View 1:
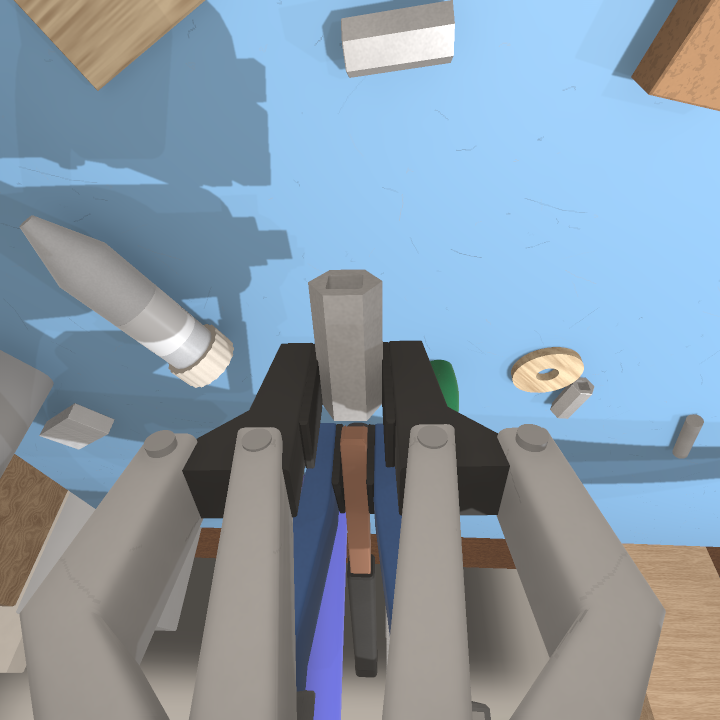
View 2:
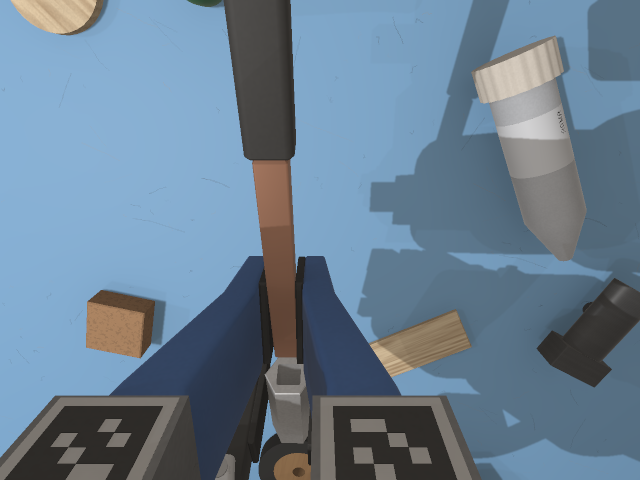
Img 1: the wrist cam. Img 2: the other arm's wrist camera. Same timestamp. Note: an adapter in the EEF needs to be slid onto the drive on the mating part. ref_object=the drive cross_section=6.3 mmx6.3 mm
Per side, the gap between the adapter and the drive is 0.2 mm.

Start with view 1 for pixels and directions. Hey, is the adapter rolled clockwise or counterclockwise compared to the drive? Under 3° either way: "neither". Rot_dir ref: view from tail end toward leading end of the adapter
neither
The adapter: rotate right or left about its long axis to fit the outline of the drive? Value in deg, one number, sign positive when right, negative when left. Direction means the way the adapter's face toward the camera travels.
-1
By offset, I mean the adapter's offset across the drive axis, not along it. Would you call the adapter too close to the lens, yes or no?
Yes
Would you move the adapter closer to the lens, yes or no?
No
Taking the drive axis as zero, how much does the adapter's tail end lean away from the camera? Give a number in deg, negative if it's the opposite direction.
0
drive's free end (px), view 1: (353, 432)
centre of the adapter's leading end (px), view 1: (352, 404)
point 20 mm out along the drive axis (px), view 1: (350, 364)
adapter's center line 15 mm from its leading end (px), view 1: (348, 347)
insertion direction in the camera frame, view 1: [0.03, 0.83, 0.56]
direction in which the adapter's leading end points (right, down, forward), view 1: [0.03, 0.83, 0.55]
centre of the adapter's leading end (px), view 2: (288, 374)
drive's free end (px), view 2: (287, 349)
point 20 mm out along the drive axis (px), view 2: (291, 389)
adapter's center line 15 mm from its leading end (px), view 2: (291, 401)
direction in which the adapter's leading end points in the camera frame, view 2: [0.00, -0.78, -0.63]
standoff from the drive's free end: 10 mm
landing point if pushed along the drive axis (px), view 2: (287, 353)
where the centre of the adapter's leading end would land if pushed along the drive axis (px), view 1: (353, 436)
